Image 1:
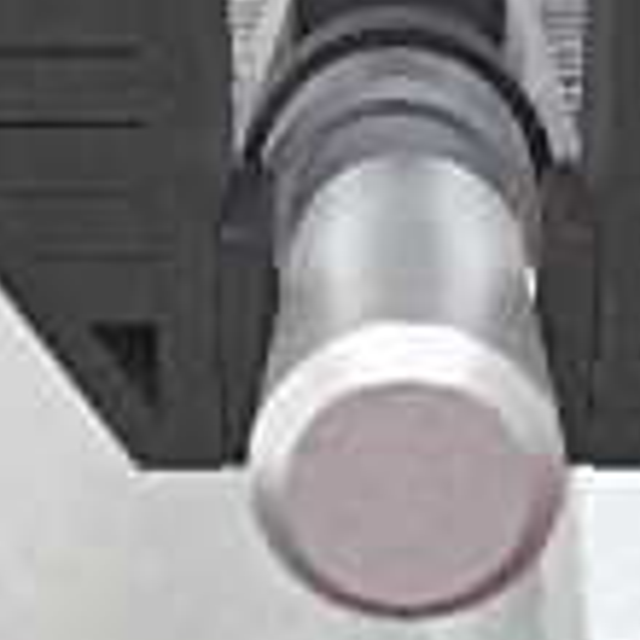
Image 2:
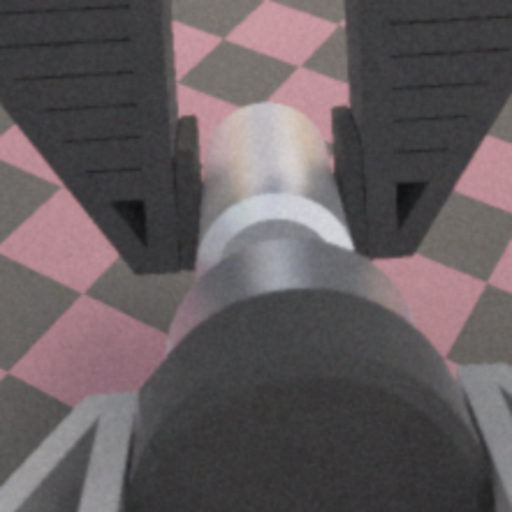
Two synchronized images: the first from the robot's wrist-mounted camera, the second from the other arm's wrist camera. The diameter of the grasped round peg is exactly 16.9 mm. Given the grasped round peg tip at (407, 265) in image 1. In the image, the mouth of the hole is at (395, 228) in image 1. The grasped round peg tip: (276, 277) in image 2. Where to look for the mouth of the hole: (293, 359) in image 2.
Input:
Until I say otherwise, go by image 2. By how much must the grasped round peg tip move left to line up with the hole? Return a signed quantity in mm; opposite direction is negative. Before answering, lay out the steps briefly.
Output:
Leading end at (276, 277), hole at (293, 359)
Gap along the axis ≈ 15.5 mm
Pushed straight in, it lands at (282, 344)
Its miss has a component of 9.2 px left
Scale that way ≈ 10.99 px/mm
Offset = 9.2 / 10.99 = 0.8 mm
=> -0.8

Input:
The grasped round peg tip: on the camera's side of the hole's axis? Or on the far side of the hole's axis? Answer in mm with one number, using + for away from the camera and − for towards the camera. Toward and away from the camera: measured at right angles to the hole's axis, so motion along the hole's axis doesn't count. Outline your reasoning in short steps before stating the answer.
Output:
Image 2: leading end at (276, 277), hole at (293, 359)
Image 1: leading end at (407, 265), hole at (395, 228)
Let g be the gap along the axis, d the offset away from image 2's camera, and s the offset to the right in image 2
s ≈ -0.8 mm
In image 2 it looks 8.3 mm out along the axis: 0.44 g - 0.9 d - 0.01 s = 8.3
In image 1 it looks 2.6 mm out along the axis: 0.26 g + 0.97 d - 0.02 s = 2.6
Solving: g = 15.7 mm, d = -1.5 mm
=> -1.5

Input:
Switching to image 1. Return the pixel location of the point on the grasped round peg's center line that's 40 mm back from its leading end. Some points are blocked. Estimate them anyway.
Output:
(407, 481)

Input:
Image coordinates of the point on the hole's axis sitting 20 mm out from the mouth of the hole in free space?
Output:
(394, 305)

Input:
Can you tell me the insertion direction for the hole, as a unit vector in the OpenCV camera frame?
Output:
[0.00, -0.47, 0.88]

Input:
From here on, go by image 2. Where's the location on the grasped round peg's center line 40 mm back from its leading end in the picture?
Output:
(266, 162)

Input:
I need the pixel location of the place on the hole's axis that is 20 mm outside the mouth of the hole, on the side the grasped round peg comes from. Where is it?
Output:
(284, 273)

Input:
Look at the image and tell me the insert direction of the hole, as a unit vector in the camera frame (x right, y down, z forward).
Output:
[0.04, 0.14, -0.99]

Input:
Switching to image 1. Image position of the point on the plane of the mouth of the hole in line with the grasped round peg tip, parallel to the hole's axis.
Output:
(407, 210)

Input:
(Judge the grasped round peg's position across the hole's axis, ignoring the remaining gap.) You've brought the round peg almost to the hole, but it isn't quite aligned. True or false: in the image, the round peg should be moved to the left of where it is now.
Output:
True
